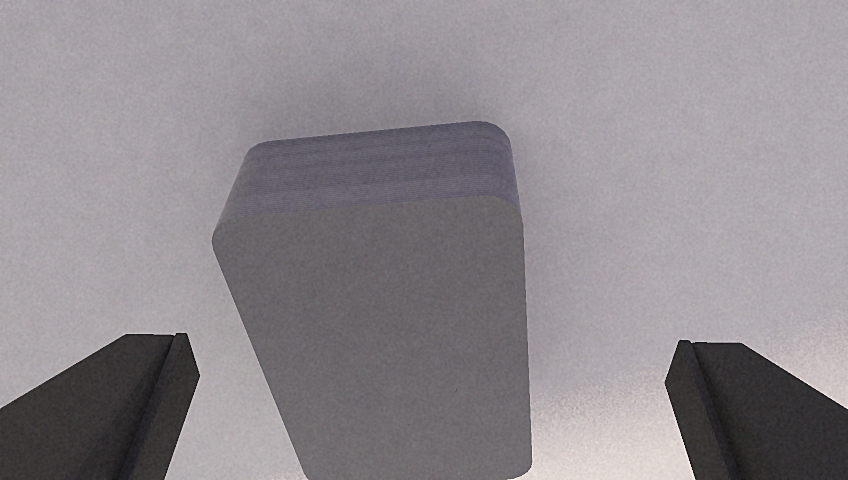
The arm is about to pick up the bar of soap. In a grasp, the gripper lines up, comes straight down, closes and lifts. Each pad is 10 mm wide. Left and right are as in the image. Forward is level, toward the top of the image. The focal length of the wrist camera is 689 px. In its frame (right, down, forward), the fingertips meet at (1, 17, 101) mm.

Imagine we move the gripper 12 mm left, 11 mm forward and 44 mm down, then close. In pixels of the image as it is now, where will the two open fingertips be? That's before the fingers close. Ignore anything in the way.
(185, 137) and (559, 141)

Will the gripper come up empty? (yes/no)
yes
